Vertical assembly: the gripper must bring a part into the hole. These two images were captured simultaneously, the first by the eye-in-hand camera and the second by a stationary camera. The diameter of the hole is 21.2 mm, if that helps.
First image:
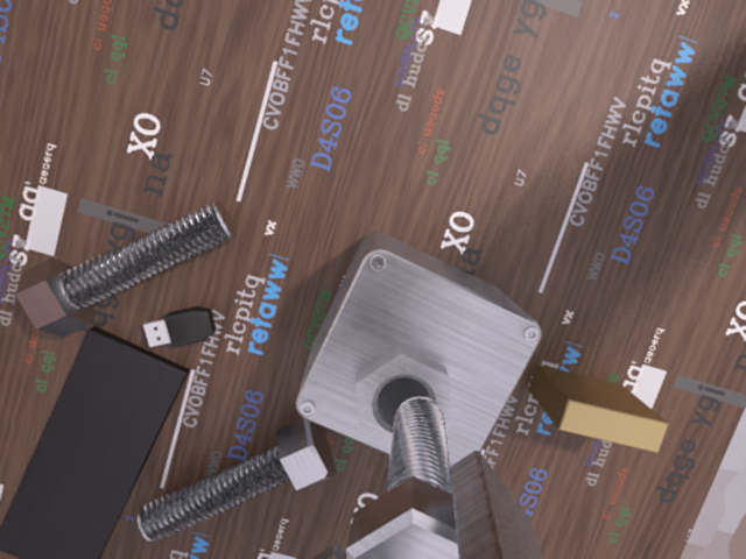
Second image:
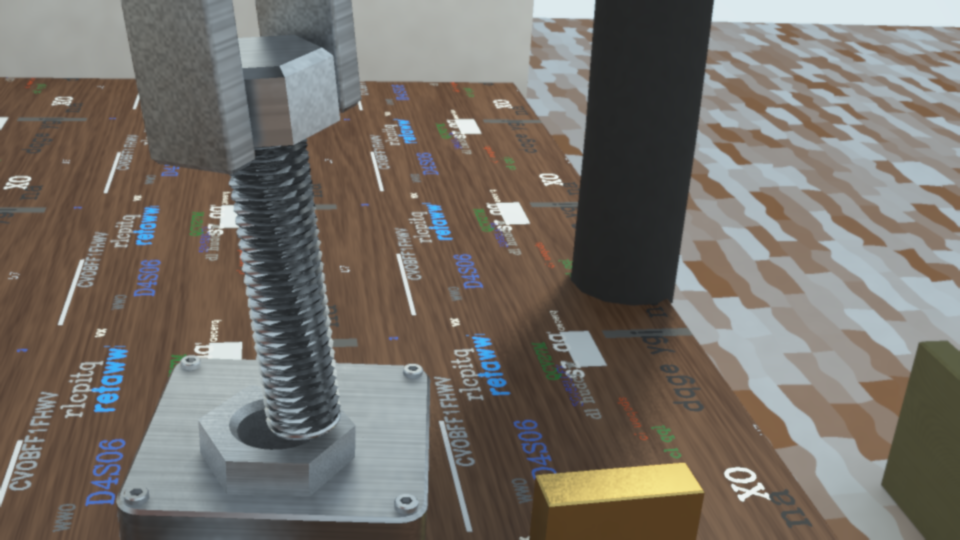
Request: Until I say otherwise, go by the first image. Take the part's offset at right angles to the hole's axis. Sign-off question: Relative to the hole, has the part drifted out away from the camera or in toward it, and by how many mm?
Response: Out away from the camera, 6 mm
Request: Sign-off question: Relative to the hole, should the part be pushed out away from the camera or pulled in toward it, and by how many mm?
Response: In toward the camera, 6 mm
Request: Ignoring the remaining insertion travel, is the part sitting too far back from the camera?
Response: Yes.
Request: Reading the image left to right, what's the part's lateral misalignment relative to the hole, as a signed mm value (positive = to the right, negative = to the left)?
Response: +5 mm
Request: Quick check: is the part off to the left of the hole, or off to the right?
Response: It's off to the right.
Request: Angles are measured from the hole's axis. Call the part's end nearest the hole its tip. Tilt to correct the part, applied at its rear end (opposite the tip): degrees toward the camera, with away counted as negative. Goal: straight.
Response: -3°
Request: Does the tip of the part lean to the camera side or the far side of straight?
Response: It leans to the far side, by 3°.
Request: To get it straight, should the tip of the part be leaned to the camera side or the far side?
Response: Lean it 3° to the camera side.
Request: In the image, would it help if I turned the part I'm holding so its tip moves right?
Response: No
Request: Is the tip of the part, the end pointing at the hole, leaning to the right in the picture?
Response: Yes
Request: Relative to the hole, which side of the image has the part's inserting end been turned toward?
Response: Right
